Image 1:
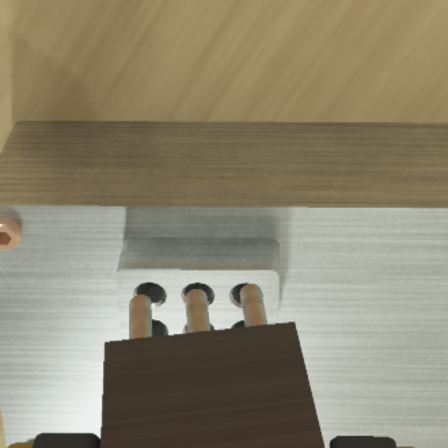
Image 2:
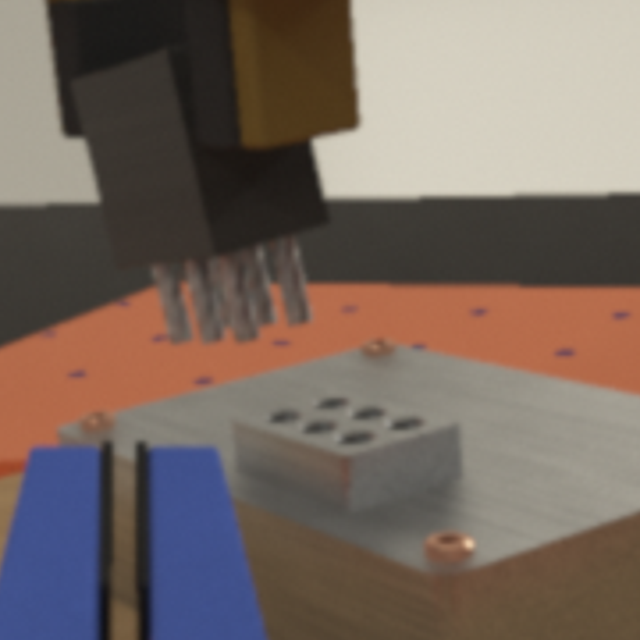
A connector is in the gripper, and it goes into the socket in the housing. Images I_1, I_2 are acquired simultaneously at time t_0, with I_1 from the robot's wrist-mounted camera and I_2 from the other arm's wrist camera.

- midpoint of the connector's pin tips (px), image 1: (196, 320)
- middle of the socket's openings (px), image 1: (198, 314)
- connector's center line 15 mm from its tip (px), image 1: (204, 404)
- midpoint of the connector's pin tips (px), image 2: (240, 332)
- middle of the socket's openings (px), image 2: (342, 420)
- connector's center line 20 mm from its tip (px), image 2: (203, 177)
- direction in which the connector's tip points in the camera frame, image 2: [0.24, 0.95, 0.19]
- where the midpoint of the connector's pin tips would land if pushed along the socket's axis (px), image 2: (251, 442)
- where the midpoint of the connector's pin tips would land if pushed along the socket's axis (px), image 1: (203, 249)

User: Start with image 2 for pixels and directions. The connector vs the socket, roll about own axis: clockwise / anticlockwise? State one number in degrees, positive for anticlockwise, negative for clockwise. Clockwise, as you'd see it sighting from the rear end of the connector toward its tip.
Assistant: 0

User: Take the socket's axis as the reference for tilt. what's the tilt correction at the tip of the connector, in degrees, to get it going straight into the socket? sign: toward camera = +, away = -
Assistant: -5°

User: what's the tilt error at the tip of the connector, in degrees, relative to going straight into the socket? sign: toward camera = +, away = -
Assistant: +5°

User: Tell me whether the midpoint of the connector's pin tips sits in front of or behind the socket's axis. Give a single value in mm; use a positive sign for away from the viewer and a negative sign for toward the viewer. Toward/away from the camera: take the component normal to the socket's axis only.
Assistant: -6.7

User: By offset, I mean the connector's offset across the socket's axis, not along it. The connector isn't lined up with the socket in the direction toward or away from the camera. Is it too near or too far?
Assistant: Too near

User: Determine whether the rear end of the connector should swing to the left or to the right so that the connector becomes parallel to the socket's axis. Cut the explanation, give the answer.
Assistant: right

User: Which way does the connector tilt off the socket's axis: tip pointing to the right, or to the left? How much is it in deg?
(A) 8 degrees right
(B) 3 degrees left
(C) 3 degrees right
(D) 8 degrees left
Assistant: A
